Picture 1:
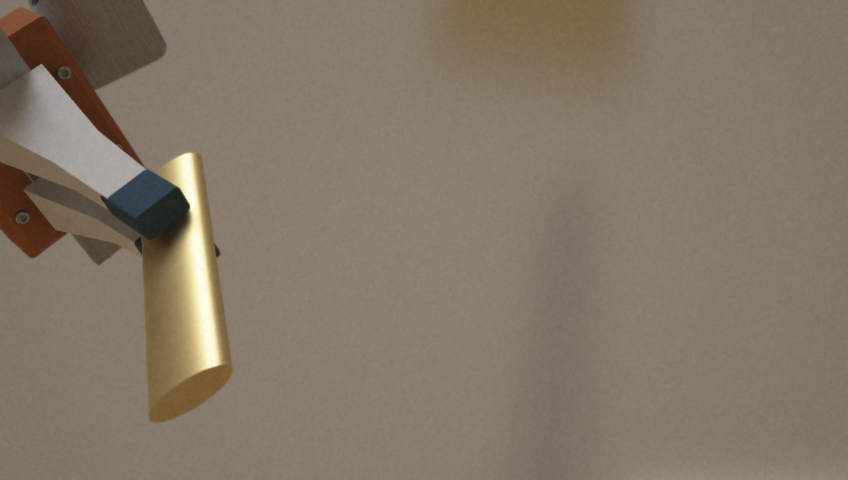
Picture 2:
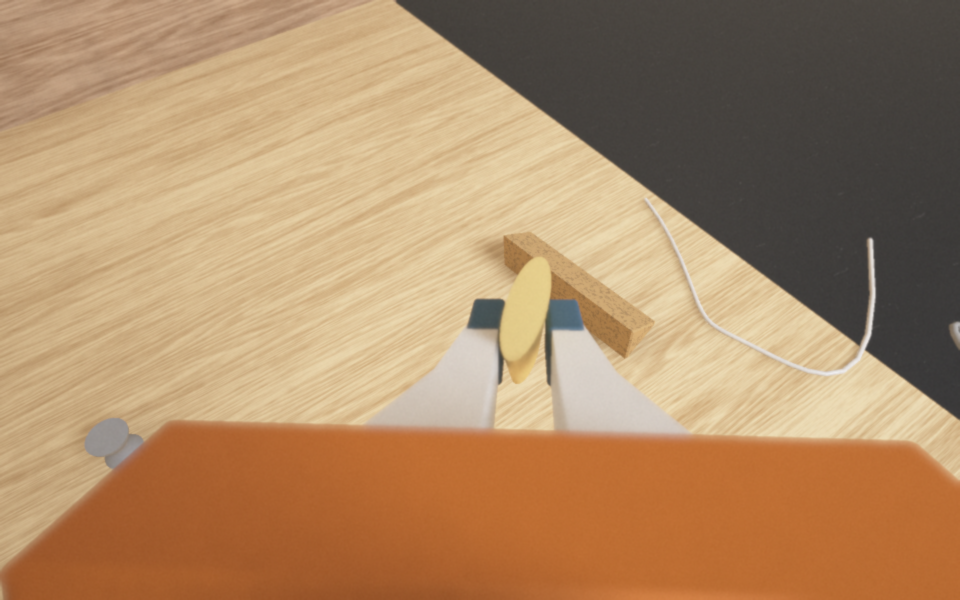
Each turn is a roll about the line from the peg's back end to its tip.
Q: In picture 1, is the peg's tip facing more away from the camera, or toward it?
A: toward
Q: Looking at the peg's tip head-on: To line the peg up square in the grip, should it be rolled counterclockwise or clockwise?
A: clockwise
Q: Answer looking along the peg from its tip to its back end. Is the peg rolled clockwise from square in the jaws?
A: no
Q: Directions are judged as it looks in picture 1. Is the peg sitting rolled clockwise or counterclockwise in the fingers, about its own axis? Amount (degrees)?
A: counterclockwise, 16°
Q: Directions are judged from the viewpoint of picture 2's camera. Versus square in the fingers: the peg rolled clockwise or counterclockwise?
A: clockwise
